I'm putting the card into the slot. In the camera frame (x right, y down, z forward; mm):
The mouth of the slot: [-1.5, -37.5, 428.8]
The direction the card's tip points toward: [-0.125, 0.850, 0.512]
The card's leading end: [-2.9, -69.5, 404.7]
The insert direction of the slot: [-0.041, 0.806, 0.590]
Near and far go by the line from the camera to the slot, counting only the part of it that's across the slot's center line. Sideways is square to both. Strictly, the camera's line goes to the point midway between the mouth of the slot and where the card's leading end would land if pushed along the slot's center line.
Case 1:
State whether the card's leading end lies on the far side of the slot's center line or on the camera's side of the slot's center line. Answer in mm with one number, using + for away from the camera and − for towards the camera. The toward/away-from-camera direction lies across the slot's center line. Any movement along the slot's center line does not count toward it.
-0.6
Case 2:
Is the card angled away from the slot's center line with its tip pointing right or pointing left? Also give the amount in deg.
5° left
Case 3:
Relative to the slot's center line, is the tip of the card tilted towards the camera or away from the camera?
towards
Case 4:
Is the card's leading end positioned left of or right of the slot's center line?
left
